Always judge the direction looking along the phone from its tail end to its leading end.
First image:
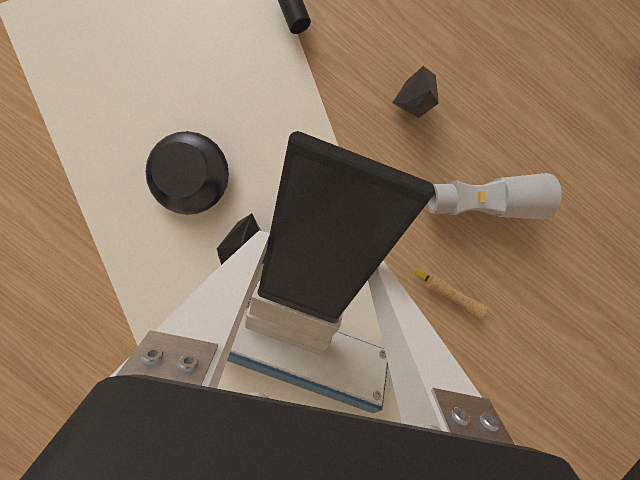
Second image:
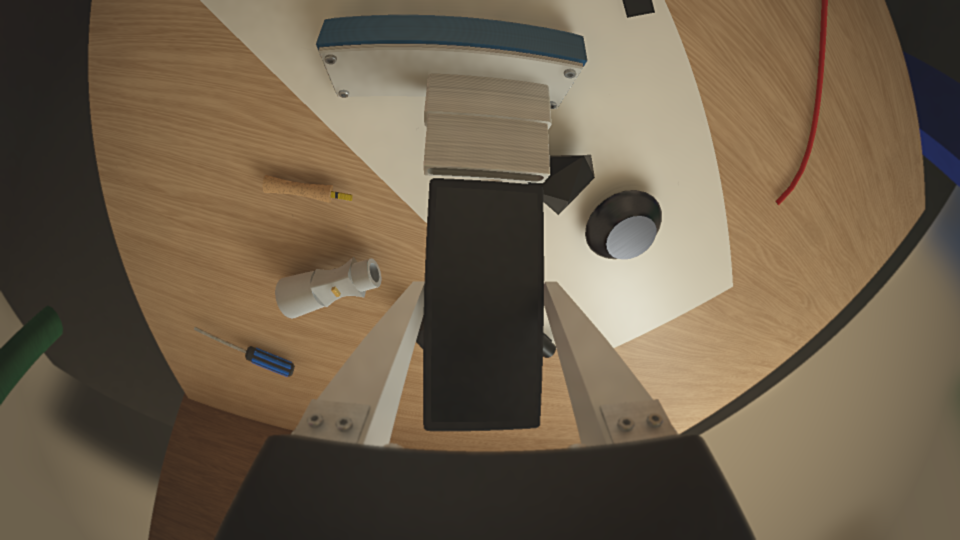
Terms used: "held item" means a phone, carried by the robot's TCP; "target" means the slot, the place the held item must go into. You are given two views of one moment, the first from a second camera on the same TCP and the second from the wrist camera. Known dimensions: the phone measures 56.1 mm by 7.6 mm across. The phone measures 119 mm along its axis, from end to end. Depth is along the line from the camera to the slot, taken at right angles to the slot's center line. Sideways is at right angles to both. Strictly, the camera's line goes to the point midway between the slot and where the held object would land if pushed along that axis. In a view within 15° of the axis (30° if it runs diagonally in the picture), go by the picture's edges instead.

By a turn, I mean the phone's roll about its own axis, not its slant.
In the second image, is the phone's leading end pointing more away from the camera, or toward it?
Away
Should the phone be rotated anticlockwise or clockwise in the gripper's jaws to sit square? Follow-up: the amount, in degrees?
8° anticlockwise
